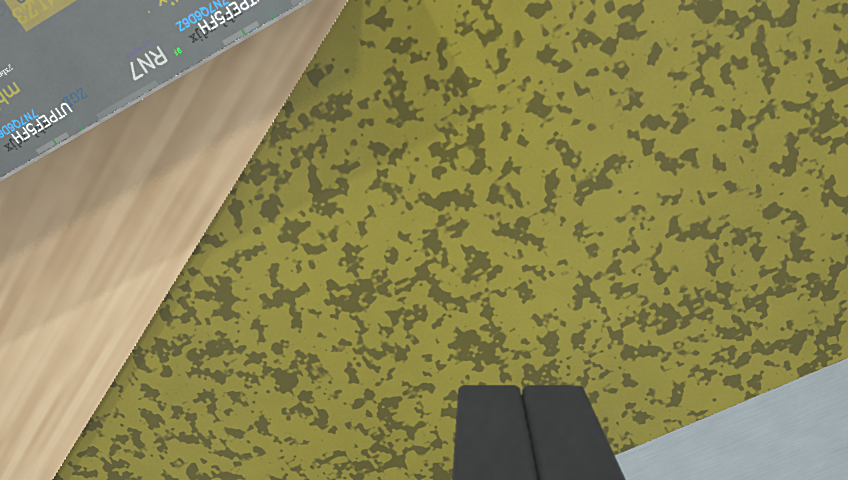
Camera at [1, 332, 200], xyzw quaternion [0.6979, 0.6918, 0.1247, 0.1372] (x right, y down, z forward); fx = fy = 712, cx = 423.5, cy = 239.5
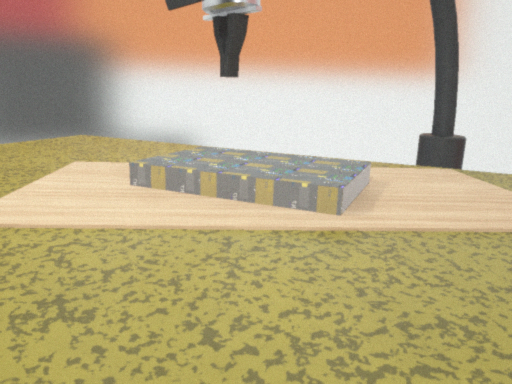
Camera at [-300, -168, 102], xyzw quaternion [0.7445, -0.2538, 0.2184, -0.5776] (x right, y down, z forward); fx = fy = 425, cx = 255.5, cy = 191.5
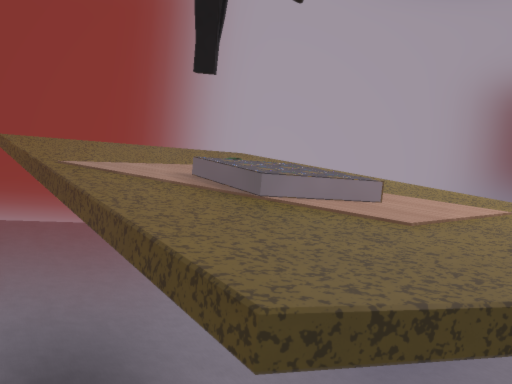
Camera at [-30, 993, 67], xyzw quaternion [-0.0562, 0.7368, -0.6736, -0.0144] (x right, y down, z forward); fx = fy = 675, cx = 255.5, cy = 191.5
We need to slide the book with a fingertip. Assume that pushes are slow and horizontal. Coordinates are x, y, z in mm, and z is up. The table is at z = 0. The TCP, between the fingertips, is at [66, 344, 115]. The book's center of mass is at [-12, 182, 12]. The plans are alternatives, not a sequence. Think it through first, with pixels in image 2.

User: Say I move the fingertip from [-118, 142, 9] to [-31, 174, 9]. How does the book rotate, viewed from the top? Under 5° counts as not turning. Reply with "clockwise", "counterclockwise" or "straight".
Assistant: Center of mass: [256, 173]
Path: [189, 197] to [246, 179]
The line of the push goes through the center of mass.
That leaves almost no lever to turn it.
Answer: straight

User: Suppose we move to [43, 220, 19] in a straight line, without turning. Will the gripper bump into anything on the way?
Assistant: Path of the gripper's tip: [229, 77] to [271, 157]
Height above the table: 115 mm to 19 mm
After 151 mm, a finger hits the book at [263, 153].
Answer: Yes.

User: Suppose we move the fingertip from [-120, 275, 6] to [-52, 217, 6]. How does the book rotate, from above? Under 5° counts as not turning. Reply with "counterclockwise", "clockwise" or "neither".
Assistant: Center of mass: [256, 173]
Path: [126, 173] to [207, 176]
Looking along the push, its line passes 1 mm left of the center of mass.
That leaves almost no lever to turn it.
Answer: neither

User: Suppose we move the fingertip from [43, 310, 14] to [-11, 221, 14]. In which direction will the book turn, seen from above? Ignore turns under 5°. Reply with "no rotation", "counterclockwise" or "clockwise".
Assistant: Center of mass: [256, 173]
Path: [228, 151] to [235, 165]
Looking along the push, its line passes 20 mm right of the center of mass.
Pushing on the right turns it counterclockwise.
Answer: counterclockwise

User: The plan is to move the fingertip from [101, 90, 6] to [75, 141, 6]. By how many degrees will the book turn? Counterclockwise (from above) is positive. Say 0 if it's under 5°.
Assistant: Center of mass: [256, 173]
Path: [389, 182] to [337, 176]
Looking along the push, its line passes 59 mm right of the center of mass.
Pushing on the right turns it counterclockwise.
Answer: 9
